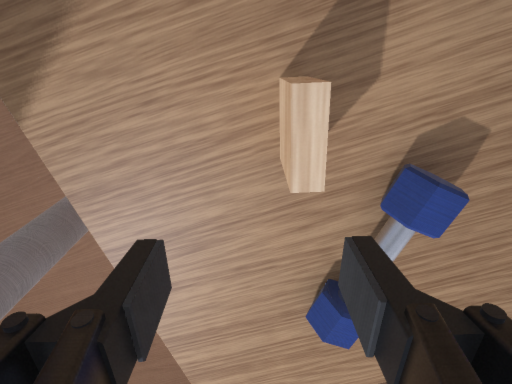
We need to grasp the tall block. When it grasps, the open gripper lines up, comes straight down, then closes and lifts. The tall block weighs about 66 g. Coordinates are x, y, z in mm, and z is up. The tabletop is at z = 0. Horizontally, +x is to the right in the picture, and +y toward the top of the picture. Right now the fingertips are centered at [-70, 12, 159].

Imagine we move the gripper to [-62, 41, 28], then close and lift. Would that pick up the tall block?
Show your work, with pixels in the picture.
Open fingertips: [222, 117] and [305, 116]
Their height above the table: 28 mm
Way in: a finger hits the tall block at [321, 112].
Answer: No.

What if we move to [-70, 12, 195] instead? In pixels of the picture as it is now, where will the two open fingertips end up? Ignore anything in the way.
[128, 359] and [383, 354]

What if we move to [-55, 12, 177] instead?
[202, 303] and [408, 299]

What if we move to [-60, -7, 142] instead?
[208, 272] and [349, 270]

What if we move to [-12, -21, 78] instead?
[294, 224] and [385, 223]

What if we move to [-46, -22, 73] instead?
[244, 221] and [334, 220]

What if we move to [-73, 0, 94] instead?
[195, 208] and [301, 207]

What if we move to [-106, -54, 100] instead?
[151, 286] and [247, 284]

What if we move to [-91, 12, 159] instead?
[111, 264] and [284, 261]
